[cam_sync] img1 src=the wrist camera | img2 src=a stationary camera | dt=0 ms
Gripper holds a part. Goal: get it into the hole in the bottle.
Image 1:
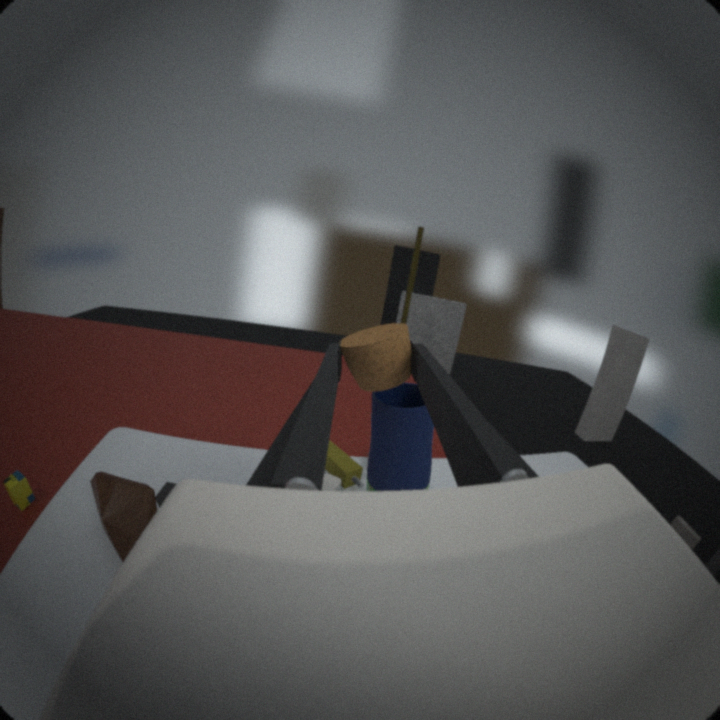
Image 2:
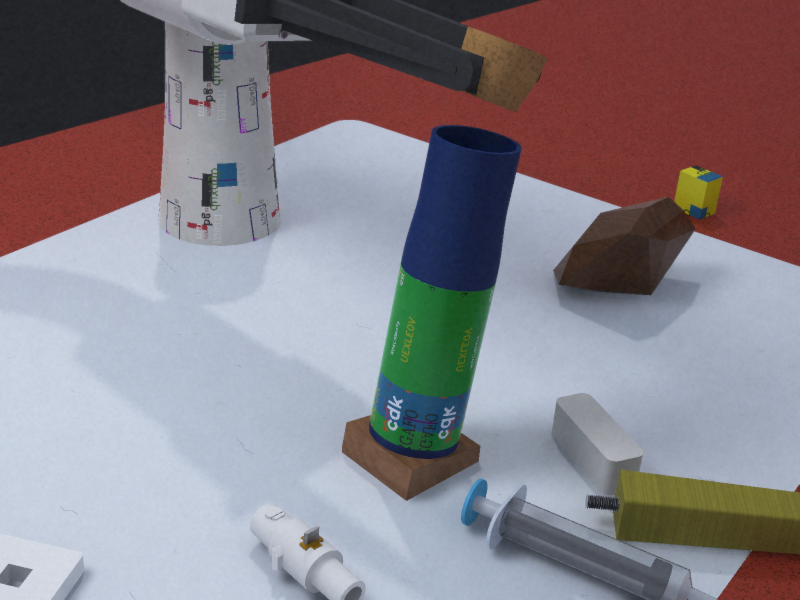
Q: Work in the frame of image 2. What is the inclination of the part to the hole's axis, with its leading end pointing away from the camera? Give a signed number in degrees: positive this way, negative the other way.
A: -11.6

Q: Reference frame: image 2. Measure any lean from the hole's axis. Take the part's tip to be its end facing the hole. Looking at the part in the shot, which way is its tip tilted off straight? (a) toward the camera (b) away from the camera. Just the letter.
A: a

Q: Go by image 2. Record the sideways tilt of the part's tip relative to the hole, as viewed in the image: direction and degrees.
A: Left, 9.8°

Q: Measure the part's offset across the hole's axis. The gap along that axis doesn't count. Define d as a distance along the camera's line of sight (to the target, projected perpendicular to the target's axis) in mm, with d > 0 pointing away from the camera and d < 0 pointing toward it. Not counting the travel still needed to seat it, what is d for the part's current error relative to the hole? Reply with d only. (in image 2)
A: 15.0
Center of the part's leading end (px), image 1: (384, 379)
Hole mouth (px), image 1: (404, 394)
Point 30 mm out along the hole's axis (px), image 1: (407, 341)
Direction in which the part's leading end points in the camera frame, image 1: [0.26, 0.92, 0.28]
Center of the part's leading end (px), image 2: (485, 99)
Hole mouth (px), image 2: (476, 139)
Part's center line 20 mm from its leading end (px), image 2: (503, 52)
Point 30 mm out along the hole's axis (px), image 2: (492, 64)
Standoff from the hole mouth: 12.7 mm
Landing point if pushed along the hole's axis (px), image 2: (478, 130)
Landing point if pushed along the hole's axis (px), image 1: (384, 402)
